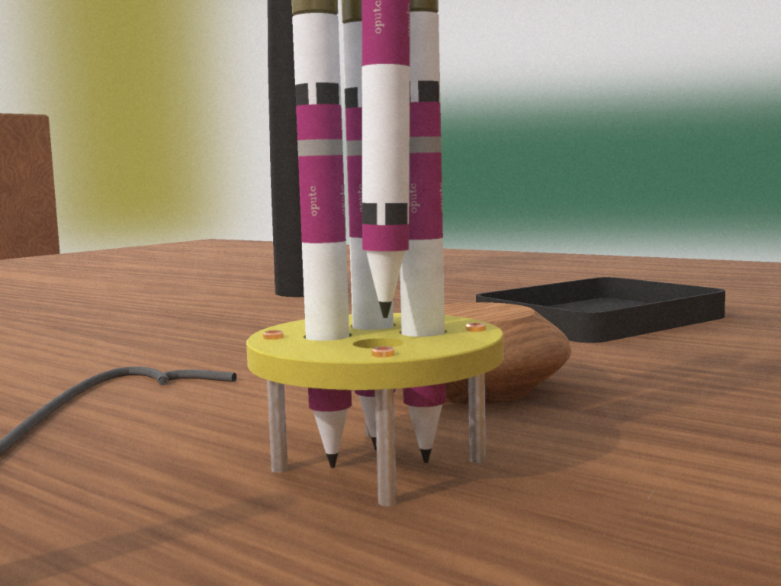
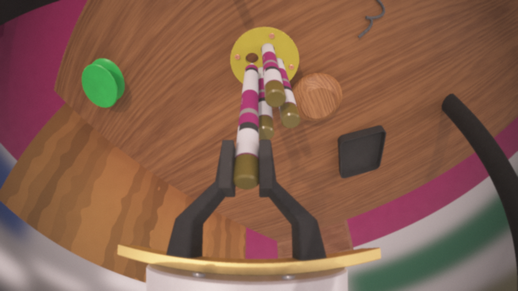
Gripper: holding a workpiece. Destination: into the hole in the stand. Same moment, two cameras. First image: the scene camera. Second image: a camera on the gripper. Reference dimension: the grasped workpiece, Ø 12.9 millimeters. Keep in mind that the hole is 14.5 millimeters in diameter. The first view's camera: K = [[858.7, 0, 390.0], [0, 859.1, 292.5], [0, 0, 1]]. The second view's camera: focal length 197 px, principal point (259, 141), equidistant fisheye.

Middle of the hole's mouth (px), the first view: (378, 343)
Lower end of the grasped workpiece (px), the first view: (385, 317)
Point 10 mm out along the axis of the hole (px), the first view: (377, 308)
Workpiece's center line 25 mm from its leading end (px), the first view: (385, 228)
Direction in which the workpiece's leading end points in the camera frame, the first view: [0.00, 0.99, 0.13]
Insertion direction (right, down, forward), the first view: [0.03, 0.99, 0.14]
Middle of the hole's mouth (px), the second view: (252, 58)
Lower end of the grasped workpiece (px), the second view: (252, 63)
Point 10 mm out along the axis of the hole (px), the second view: (251, 61)
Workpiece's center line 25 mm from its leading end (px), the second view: (251, 72)
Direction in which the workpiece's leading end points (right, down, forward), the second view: [-0.01, -0.71, 0.71]
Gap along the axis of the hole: 7.1 mm
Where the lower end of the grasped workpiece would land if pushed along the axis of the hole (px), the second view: (252, 60)
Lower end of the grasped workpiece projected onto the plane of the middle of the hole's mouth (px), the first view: (386, 342)
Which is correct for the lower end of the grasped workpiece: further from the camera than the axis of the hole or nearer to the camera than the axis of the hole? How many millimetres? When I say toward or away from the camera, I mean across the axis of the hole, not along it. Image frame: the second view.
Further, 2.3 mm
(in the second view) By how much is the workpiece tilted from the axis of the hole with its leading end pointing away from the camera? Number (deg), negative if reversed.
-2
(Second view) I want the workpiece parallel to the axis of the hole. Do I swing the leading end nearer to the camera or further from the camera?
Further
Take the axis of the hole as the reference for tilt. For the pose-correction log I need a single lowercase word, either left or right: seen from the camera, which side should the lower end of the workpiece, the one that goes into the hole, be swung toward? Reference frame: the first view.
right
